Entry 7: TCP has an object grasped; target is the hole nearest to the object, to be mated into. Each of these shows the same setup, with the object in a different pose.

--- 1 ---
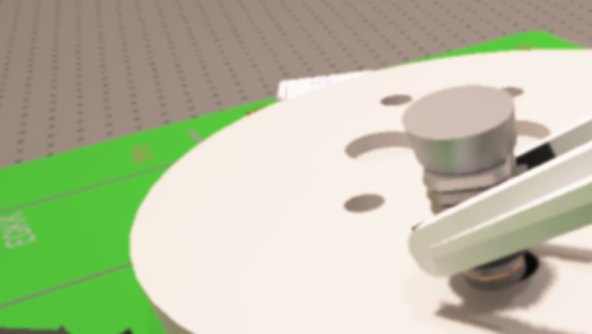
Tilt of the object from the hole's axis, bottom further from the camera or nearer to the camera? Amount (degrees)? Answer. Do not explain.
5 degrees further
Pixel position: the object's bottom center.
(495,272)
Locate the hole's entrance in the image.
(503,265)

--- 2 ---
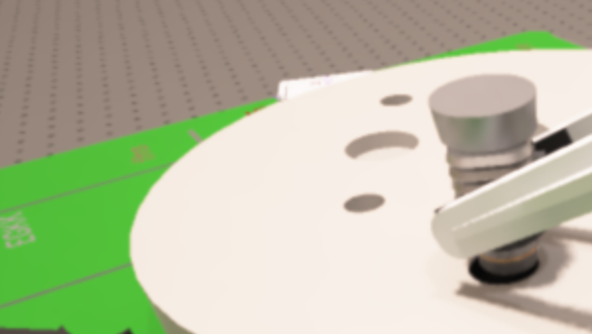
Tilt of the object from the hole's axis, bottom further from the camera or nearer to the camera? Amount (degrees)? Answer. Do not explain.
2 degrees further
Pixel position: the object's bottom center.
(509,258)
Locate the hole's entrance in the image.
(503,265)

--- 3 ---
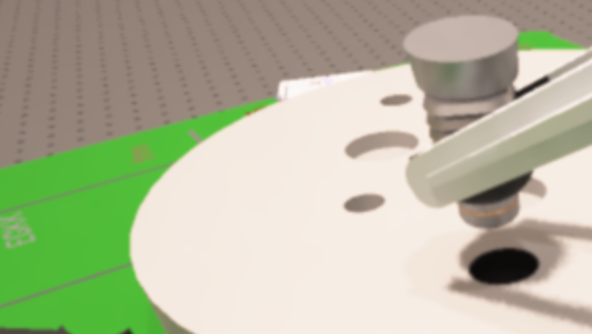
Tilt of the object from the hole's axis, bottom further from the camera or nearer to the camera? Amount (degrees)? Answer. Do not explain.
5 degrees further
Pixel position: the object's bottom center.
(490,212)
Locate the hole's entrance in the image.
(503,265)

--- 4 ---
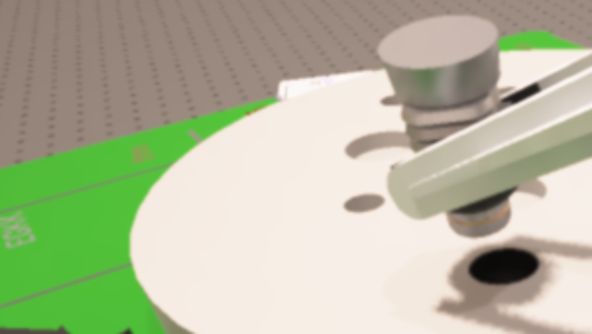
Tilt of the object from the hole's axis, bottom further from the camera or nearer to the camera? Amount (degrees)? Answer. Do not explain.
6 degrees further
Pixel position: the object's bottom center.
(480,220)
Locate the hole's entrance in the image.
(503,265)

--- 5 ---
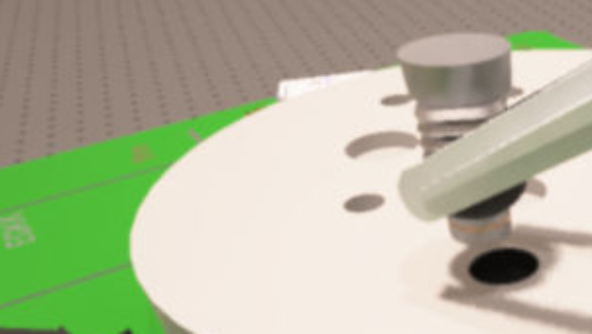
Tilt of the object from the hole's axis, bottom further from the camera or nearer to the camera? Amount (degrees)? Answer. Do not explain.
2 degrees nearer
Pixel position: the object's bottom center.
(481,231)
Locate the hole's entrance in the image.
(503,265)

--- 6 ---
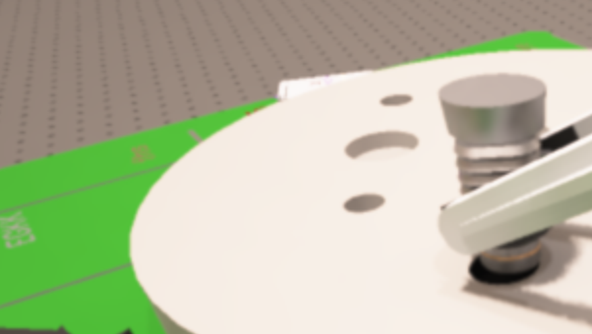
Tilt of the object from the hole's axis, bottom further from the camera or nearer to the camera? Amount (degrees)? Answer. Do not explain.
2 degrees nearer
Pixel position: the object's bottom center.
(511,259)
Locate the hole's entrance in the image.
(503,265)

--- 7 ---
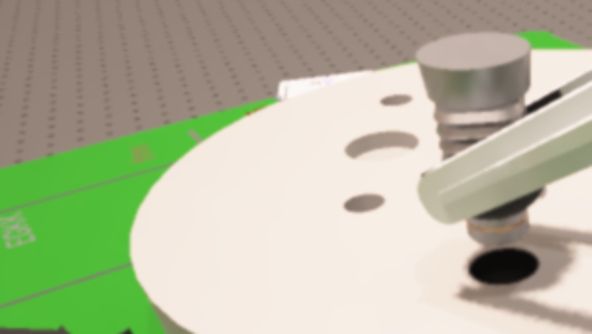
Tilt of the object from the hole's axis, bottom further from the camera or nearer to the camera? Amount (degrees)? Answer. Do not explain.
0 degrees
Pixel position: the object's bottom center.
(498,230)
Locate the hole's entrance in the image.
(503,265)

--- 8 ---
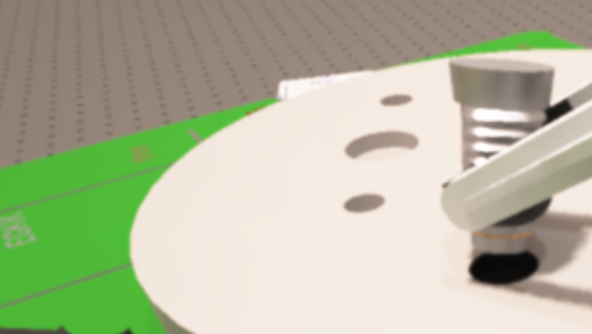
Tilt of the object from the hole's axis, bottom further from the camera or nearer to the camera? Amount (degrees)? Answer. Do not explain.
11 degrees nearer
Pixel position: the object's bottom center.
(501,244)
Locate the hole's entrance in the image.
(503,265)
